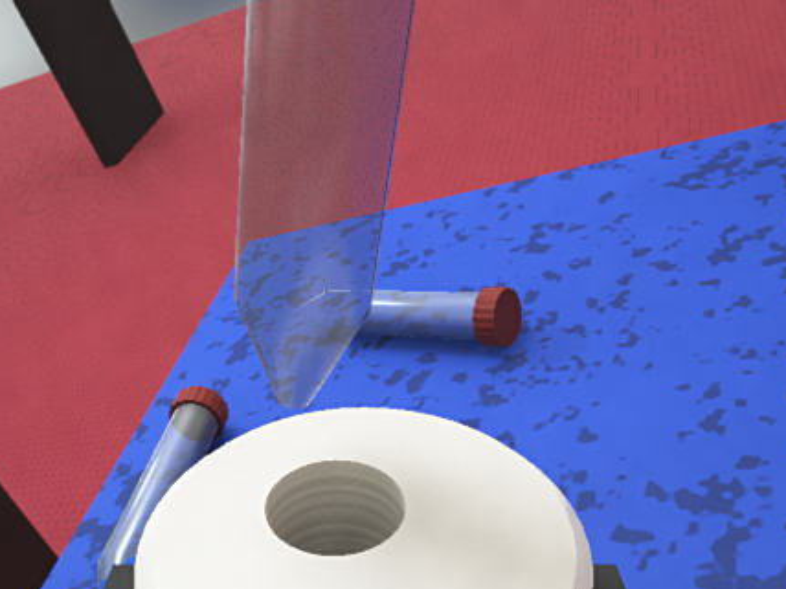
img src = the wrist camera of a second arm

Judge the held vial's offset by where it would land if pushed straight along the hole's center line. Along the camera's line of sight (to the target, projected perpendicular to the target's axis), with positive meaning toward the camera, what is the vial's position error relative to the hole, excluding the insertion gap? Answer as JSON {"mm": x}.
{"mm": -12.3}
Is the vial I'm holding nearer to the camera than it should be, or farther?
It's farther than it should be.
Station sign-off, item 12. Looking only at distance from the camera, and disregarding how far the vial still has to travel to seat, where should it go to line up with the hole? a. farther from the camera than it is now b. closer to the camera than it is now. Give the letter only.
b
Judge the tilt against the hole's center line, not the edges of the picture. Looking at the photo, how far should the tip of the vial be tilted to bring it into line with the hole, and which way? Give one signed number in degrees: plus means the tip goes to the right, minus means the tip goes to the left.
7°
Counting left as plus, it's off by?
5.2 mm
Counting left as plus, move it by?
-5.2 mm
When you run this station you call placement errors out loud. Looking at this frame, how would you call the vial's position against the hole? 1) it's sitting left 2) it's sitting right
1
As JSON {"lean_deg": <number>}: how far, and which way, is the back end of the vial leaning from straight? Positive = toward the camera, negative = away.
{"lean_deg": -2}
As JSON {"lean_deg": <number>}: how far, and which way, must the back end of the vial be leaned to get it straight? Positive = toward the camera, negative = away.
{"lean_deg": 2}
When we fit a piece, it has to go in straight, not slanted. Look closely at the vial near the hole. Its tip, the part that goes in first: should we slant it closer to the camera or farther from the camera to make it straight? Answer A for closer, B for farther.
B
